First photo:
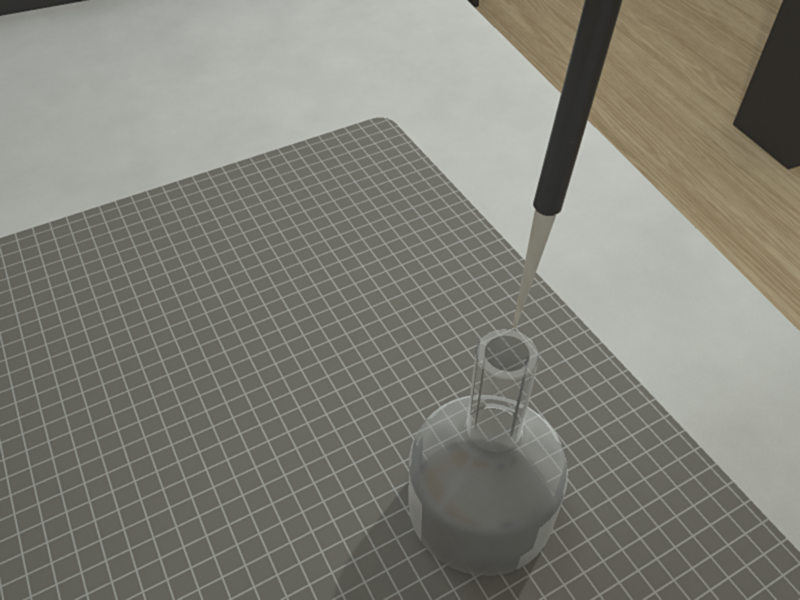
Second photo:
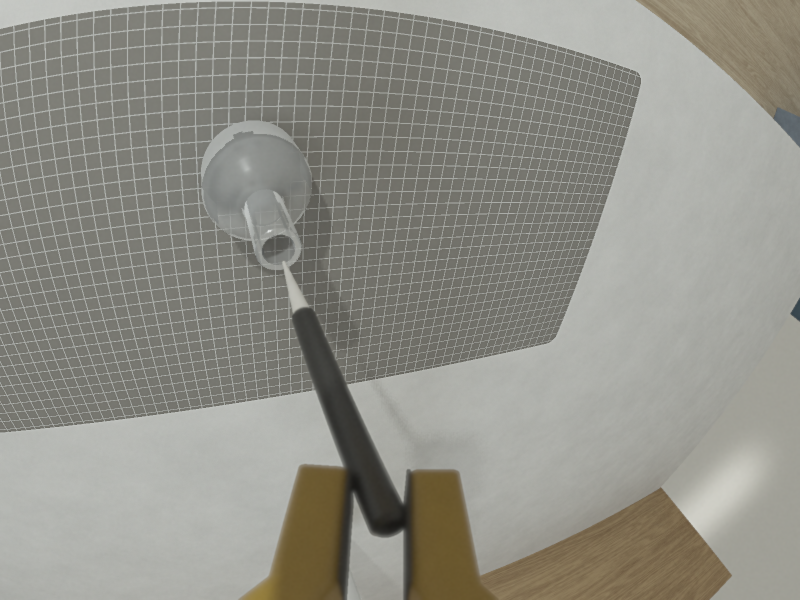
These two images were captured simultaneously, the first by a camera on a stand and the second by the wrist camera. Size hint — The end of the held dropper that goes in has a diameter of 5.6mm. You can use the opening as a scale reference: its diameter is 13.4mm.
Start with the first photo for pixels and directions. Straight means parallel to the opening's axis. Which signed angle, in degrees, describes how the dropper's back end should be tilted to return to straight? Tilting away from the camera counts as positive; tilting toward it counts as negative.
-6.9°
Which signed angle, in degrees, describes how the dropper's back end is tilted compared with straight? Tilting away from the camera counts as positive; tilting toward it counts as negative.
+6.9°
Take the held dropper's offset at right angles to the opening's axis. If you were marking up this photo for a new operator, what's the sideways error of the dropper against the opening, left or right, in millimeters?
Right, 0.7 mm
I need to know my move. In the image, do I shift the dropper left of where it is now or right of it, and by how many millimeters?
Left of it, 0.7 mm
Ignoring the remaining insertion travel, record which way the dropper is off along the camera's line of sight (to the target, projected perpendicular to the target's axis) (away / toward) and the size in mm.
Away, 0.8 mm
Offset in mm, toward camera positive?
-0.8 mm
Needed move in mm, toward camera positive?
0.8 mm
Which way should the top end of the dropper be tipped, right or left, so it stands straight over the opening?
It should be tipped left.
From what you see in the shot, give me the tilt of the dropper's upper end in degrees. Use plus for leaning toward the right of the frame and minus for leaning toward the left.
3.7°
